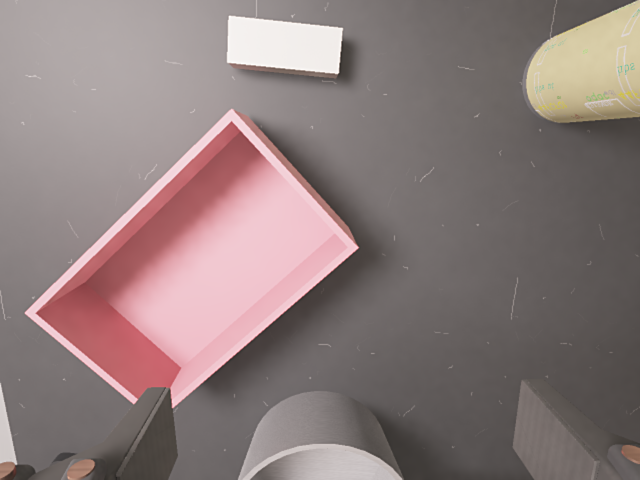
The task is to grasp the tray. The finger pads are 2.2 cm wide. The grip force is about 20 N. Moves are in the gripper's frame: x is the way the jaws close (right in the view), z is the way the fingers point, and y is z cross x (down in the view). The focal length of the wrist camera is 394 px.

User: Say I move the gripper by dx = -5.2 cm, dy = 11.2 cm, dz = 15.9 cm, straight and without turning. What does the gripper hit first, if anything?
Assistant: The tray

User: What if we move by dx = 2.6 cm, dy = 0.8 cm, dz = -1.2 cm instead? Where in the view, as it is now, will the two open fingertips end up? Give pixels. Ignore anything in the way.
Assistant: (267, 477) and (636, 467)

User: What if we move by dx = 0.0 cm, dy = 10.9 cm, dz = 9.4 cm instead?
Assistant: (246, 473) and (411, 468)
